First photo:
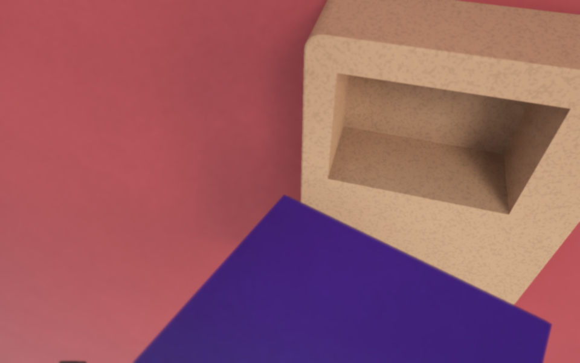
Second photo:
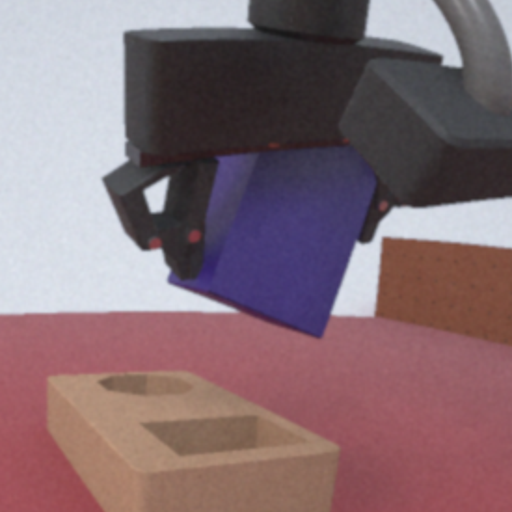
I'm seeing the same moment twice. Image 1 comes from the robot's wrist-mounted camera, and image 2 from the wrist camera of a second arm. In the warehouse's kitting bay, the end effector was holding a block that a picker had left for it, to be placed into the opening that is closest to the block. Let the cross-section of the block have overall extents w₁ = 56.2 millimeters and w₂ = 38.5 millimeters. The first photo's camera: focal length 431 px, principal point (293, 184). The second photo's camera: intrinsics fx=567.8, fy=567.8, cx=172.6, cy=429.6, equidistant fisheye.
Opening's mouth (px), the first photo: (429, 149)
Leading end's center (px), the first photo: (387, 297)
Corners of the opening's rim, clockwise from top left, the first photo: (336, 72), (570, 108), (508, 214), (327, 178)
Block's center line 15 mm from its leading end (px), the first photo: (358, 351)
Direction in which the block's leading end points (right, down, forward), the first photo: [0.54, -0.60, 0.59]
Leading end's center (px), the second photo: (243, 310)
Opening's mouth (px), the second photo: (224, 432)
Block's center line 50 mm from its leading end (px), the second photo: (283, 198)
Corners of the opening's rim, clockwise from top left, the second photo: (138, 422), (258, 414), (312, 442), (179, 456)
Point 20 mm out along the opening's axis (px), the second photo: (228, 385)
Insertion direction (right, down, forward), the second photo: [-0.06, 0.95, 0.30]
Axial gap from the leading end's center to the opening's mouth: 50.7 mm
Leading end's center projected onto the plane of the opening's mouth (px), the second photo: (233, 429)
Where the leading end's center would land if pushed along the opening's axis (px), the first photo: (407, 153)
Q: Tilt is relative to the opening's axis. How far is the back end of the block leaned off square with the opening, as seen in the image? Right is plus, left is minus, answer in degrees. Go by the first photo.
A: -17°
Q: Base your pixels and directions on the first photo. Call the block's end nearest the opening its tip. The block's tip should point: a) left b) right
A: a
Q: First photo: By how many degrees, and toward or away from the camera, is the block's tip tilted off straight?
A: 4 degrees, away from the camera.
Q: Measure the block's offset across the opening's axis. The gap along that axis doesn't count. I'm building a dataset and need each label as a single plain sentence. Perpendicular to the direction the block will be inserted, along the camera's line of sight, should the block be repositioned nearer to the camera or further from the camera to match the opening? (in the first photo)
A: It should be repositioned nearer to the camera.
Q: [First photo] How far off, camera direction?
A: 2.4 mm too far from the camera.
